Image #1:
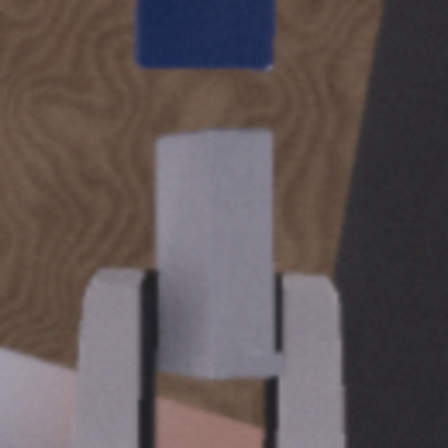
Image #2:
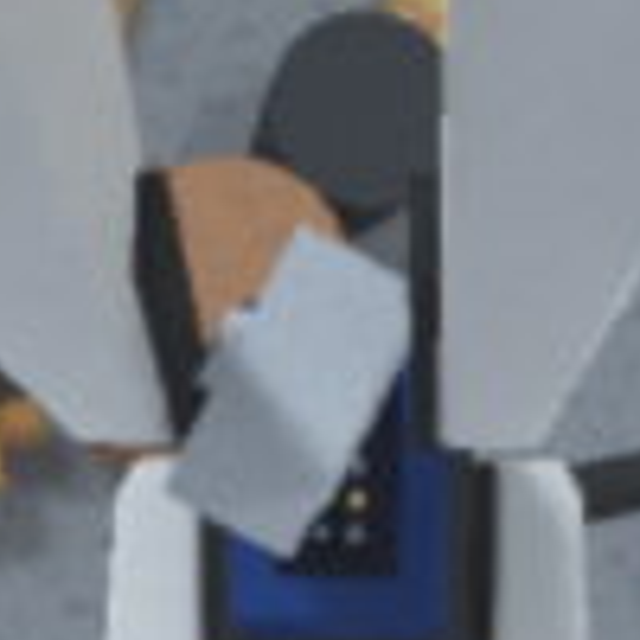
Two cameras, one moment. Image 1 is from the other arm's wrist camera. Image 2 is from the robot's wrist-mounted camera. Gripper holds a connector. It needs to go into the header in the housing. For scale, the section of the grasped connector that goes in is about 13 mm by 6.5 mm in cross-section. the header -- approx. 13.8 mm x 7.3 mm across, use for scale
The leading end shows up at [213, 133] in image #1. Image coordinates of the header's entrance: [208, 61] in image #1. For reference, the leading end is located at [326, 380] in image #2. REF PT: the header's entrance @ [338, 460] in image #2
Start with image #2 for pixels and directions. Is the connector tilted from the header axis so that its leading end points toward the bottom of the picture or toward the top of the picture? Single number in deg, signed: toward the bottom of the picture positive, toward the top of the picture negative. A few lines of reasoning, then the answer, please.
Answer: Leading end at [326, 380]
20 mm back along its center line: [297, 391]
If it were straight, that would be at [307, 311]
The difference has a component of 78.3 px toward the bottom of the picture
At about 20.19 px/mm, that's 78.3 / 20.19 = 3.9 mm
Its tail end leans asin(3.9 / 20) = 11° that way, so its leading end points toward the top of the picture
Final answer: -11

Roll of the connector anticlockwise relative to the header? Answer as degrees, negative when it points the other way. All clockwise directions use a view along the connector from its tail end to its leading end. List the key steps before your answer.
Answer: Across its leading end, its midline runs from [274, 352] to [378, 407]
Matched to the header, that would run from [268, 380] to [385, 380]
So it's rolled about 27° clockwise
Final answer: -27

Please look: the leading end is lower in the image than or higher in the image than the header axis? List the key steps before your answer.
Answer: Leading end at [326, 380], header at [338, 460]
Gap along the axis ≈ 7.2 mm
Pushed straight in, it lands at [332, 401]
Its miss has a component of 59.5 px toward the top of the picture
Scale that way ≈ 17.2 px/mm
Offset = 59.5 / 17.2 = 3.5 mm
Final answer: higher

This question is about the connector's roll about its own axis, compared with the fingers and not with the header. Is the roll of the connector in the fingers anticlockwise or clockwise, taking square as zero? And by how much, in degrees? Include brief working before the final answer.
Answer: Across its leading end, its midline runs from [274, 352] to [378, 407]
Square in the fingers, that would run from [268, 379] to [385, 380]
So it's rolled about 27° clockwise
Final answer: clockwise, 27°
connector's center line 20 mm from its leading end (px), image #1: [213, 346]
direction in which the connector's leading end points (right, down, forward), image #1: [-0.01, -0.99, 0.15]
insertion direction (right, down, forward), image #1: [0.01, -1.00, -0.04]
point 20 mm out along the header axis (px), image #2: [321, 405]
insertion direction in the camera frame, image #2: [0.04, 0.11, 0.99]
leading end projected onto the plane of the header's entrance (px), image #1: [214, 58]
